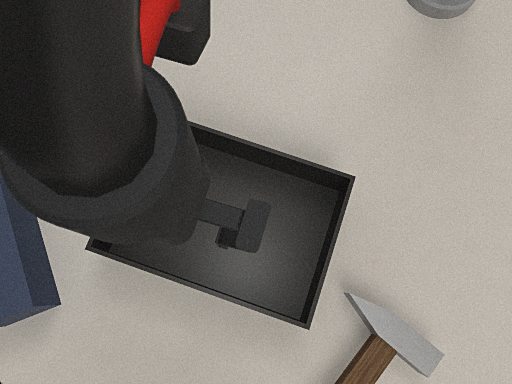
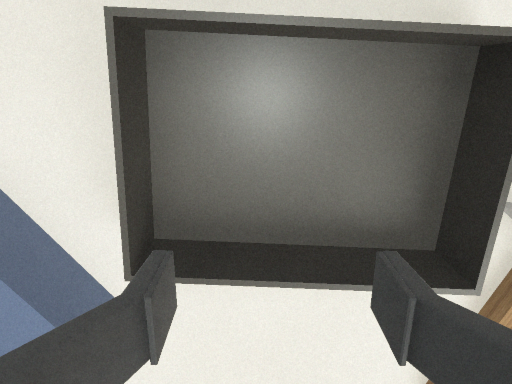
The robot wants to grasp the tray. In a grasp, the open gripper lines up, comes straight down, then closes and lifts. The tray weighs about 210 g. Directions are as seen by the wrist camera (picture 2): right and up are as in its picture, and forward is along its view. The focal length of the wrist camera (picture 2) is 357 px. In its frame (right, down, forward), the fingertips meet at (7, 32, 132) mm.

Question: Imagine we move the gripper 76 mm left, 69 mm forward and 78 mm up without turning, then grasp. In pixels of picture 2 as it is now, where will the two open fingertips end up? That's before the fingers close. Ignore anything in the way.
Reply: (68, 110) and (198, 110)

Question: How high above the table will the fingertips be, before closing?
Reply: 32 mm

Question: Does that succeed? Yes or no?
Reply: Yes

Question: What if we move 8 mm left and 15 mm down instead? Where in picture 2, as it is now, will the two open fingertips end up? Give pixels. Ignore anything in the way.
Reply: (154, 319) and (352, 320)

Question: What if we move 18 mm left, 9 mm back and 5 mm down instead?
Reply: (116, 300) and (329, 300)

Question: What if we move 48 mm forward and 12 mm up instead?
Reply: (197, 231) and (341, 232)
